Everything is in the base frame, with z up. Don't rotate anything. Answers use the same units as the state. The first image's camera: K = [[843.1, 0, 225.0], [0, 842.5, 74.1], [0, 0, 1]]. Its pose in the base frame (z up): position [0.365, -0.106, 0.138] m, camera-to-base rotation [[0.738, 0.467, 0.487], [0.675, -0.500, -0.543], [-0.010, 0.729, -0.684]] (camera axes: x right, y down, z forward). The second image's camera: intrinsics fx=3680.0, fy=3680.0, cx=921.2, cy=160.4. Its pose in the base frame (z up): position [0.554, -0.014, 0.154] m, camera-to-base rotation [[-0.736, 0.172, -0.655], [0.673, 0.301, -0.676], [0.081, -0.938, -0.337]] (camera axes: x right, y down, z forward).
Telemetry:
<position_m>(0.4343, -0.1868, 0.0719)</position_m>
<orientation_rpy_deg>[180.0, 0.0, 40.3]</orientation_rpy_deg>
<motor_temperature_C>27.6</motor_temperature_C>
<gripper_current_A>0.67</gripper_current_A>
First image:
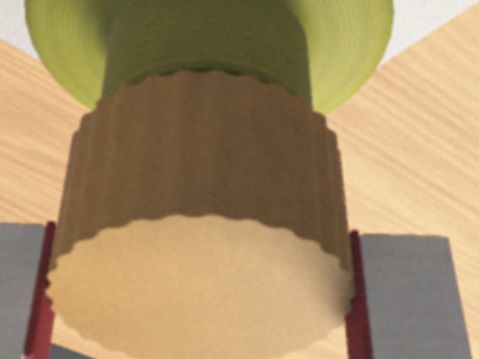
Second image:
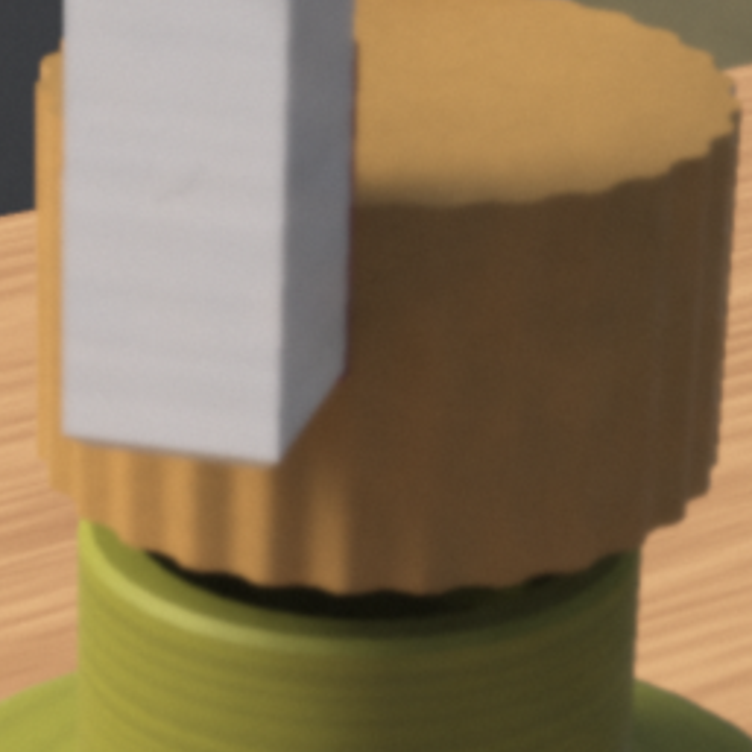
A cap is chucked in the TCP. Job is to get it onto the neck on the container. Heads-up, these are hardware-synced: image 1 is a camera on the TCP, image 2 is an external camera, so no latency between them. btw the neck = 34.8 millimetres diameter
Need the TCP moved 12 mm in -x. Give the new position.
(0.4223, -0.1868, 0.0719)
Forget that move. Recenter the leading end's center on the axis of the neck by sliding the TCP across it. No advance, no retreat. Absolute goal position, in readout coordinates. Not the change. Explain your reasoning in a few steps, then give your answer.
Now at (0.4343, -0.1868, 0.0719)
Move by (0.0006, -0.0008, 0.0000)
x: 0.4343 + 0.0006 = 0.4349
y: -0.1868 - 0.0008 = -0.1876
z: 0.0719 + 0.0000 = 0.0719
Answer: (0.4349, -0.1876, 0.0719)
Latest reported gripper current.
0.67 A
